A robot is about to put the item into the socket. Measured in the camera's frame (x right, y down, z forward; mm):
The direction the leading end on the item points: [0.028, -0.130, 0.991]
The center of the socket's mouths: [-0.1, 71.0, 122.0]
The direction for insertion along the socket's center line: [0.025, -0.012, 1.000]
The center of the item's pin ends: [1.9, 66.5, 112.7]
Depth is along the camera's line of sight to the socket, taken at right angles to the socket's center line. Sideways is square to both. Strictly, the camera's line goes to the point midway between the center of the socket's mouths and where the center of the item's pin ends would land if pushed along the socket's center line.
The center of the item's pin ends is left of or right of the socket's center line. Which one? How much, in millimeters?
2.1 mm right
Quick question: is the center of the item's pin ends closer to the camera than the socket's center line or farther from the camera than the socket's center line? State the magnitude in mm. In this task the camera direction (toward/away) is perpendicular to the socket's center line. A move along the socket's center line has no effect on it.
4.7 mm closer
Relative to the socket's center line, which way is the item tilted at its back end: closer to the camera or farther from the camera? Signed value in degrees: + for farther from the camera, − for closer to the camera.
7
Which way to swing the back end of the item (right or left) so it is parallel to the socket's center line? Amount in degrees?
0°
